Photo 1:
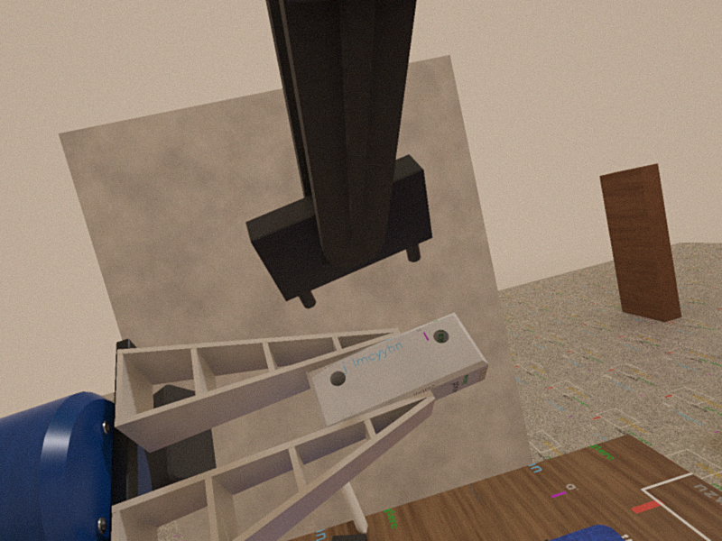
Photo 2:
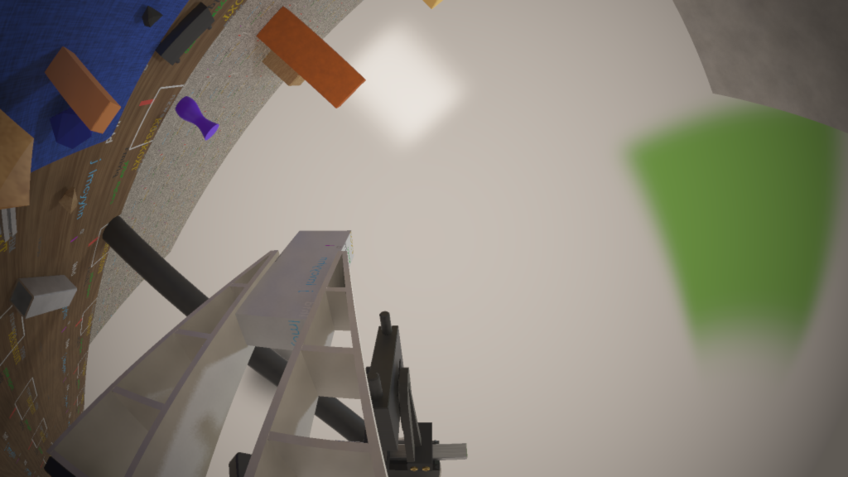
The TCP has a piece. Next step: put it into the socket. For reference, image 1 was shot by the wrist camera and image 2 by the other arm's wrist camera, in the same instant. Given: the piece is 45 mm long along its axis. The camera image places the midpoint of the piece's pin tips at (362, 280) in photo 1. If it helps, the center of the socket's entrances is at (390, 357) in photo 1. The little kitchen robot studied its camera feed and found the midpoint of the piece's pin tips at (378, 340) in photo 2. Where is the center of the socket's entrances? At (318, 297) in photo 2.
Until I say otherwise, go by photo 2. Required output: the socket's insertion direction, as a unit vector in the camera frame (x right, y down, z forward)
[0.00, -0.91, -0.42]

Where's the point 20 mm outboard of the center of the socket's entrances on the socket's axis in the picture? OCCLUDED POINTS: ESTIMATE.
(326, 332)

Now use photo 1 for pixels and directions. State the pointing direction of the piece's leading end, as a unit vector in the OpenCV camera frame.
[0.22, 0.65, 0.73]

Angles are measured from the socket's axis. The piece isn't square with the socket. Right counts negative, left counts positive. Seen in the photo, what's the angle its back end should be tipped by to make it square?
-5.6°

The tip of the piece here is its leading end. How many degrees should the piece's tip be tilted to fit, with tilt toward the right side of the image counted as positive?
-5.6°

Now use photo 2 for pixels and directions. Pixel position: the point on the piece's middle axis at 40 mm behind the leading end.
(389, 399)

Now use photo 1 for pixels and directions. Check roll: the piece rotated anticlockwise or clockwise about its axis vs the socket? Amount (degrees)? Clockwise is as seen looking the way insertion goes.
0.0°

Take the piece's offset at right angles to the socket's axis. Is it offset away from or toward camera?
Away

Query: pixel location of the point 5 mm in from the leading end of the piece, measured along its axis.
(360, 273)

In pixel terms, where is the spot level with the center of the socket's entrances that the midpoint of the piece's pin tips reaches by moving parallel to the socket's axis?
(368, 312)

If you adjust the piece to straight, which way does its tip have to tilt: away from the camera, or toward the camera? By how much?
Away from the camera, 2.4 degrees

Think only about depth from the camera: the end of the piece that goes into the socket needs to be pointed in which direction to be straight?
Away from the camera

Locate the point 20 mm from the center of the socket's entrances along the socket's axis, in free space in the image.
(387, 332)

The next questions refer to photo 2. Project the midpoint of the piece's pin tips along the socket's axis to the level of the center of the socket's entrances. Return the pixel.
(374, 299)
